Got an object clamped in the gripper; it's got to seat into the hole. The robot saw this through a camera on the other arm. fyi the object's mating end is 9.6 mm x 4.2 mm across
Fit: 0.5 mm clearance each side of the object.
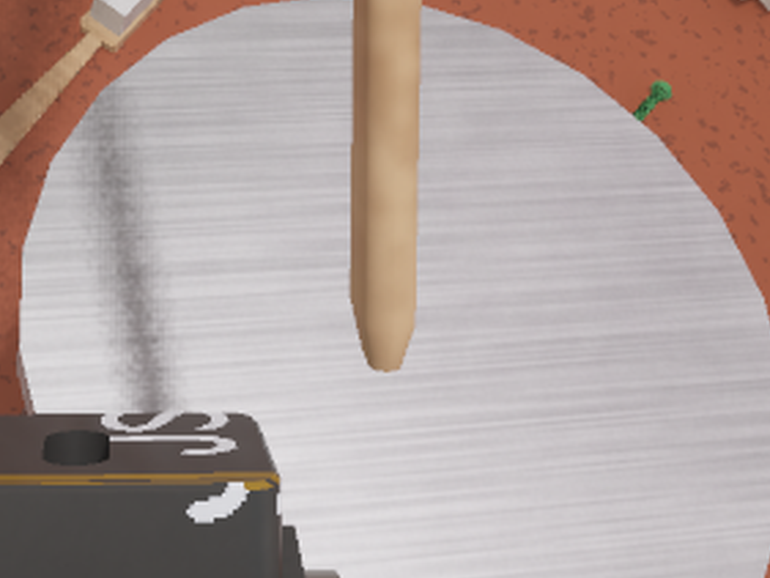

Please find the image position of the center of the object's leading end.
[381, 357]
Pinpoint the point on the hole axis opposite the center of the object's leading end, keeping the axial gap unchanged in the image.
[75, 365]
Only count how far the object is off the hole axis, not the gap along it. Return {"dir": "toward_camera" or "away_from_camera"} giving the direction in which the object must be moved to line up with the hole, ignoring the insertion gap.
{"dir": "toward_camera"}
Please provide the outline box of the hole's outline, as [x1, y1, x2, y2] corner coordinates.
[42, 430, 110, 465]
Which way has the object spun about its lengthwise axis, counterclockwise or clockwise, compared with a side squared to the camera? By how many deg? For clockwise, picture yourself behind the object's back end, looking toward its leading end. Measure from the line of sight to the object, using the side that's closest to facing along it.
10 deg counterclockwise
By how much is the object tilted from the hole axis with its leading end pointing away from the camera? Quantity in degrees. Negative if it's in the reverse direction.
11
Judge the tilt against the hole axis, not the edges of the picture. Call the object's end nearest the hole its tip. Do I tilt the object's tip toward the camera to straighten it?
Yes.
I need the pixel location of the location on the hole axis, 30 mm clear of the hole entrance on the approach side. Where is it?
[72, 63]
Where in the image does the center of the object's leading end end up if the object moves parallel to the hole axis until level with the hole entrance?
[382, 437]
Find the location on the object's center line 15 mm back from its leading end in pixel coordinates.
[383, 174]
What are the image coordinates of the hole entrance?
[76, 447]
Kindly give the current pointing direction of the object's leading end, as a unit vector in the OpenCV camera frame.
[0.01, 0.99, 0.16]
